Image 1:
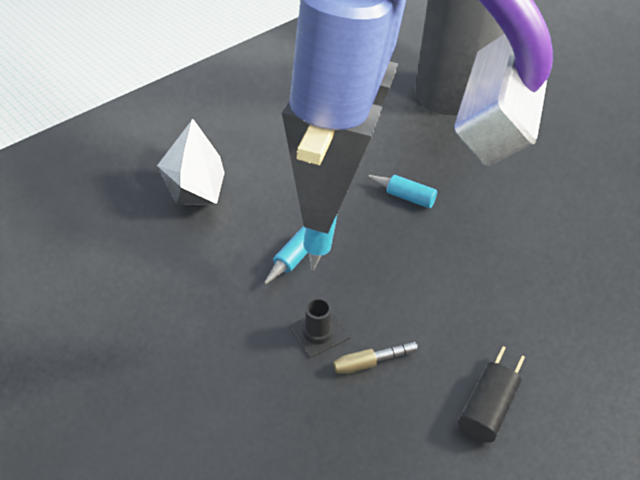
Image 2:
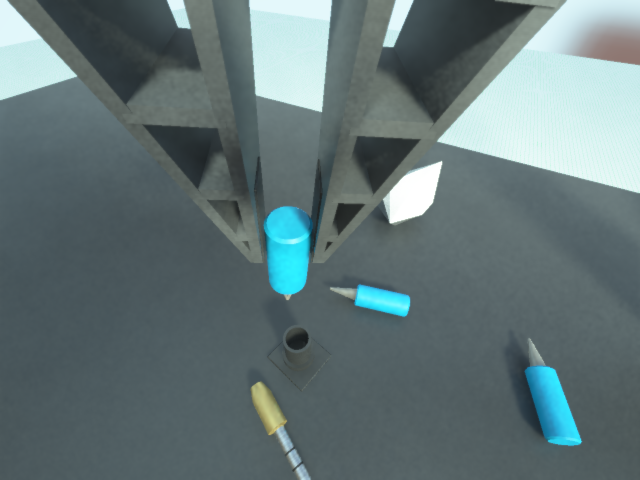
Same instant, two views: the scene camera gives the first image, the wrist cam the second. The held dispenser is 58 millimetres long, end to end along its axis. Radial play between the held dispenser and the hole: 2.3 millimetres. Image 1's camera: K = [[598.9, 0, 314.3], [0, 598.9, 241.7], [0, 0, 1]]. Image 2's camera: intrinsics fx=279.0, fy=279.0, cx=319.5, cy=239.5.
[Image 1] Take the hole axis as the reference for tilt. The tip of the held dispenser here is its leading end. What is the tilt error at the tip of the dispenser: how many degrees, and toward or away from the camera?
2° toward the camera
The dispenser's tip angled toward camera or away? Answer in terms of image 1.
toward
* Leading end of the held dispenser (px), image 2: (287, 298)
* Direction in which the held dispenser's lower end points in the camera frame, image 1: [-0.12, 0.69, 0.71]
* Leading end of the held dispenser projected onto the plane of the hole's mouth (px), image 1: (312, 310)
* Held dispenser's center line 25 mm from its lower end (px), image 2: (287, 272)
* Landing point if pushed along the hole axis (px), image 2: (292, 333)
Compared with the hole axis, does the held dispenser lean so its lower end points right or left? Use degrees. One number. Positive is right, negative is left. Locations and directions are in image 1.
-6
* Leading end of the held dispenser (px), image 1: (312, 269)
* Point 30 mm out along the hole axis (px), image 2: (294, 314)
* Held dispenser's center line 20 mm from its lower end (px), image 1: (316, 246)
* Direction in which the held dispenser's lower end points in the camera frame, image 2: [-0.10, 0.59, 0.80]
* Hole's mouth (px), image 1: (318, 308)
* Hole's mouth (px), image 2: (297, 338)
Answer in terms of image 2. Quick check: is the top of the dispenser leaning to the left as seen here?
No.
